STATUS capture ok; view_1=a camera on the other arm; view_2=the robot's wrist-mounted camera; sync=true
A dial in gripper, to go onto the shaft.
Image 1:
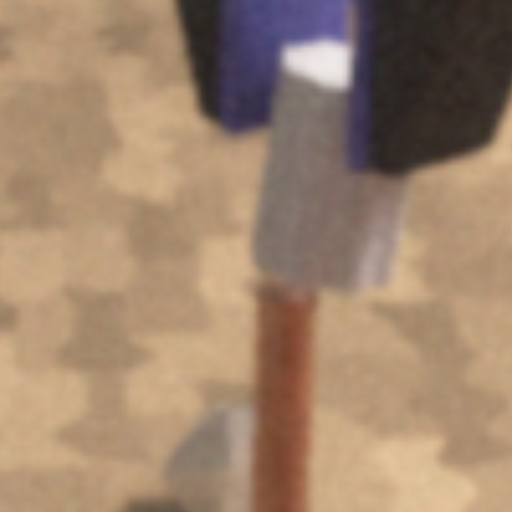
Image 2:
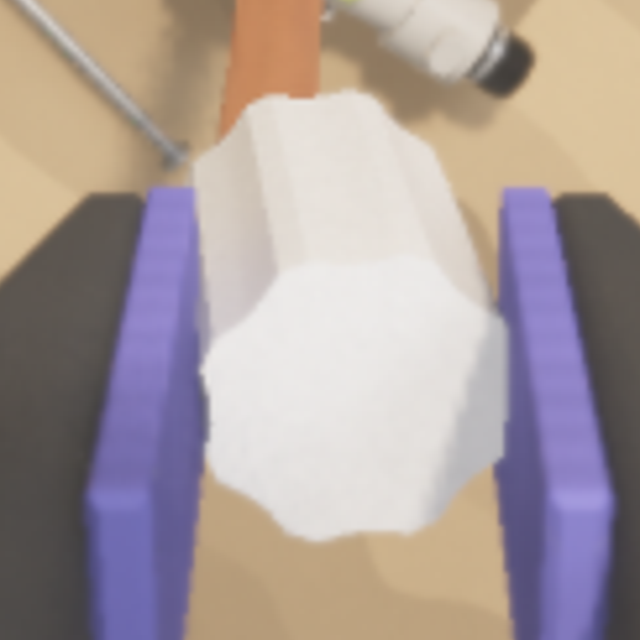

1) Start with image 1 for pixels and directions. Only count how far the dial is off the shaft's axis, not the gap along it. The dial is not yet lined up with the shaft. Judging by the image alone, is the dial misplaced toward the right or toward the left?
Toward the right
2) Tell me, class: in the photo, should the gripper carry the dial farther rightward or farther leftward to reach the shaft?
It should carry it farther leftward.
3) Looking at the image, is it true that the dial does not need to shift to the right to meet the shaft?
Yes
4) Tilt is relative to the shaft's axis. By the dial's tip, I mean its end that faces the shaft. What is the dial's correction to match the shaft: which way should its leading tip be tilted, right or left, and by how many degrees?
Right, 8 degrees
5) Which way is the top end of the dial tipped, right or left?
It's tipped right.
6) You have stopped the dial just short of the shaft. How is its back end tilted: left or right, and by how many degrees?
Right, 8°
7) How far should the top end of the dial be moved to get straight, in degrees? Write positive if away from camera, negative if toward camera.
+2°
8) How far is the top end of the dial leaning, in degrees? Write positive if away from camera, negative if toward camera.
-2°
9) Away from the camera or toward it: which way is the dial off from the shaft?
toward
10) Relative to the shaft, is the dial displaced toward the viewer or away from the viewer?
Toward the viewer
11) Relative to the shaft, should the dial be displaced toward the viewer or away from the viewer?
Away from the viewer
